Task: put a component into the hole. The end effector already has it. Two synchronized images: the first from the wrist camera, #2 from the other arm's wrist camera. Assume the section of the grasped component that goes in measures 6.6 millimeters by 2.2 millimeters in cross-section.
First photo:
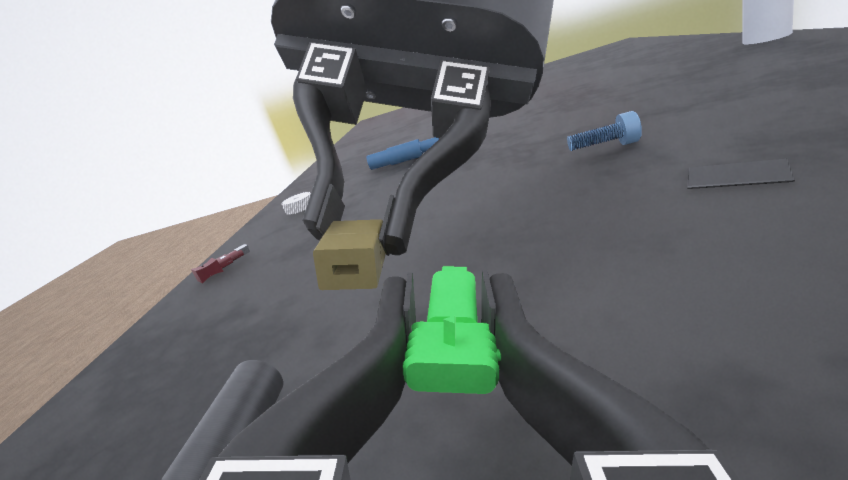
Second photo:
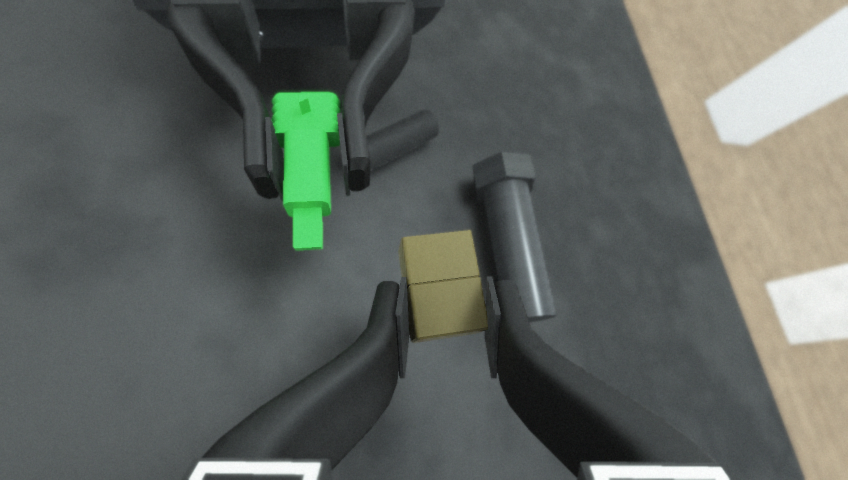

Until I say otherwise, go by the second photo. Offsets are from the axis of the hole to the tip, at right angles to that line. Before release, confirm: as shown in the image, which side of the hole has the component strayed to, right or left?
Left

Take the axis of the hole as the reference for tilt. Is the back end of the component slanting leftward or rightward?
It slants rightward.

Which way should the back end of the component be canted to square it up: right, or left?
It should be canted left.

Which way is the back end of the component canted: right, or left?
It's canted right.

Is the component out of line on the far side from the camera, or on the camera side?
On the camera side, 1.2 mm.

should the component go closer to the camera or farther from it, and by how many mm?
farther from the camera, 1.2 mm
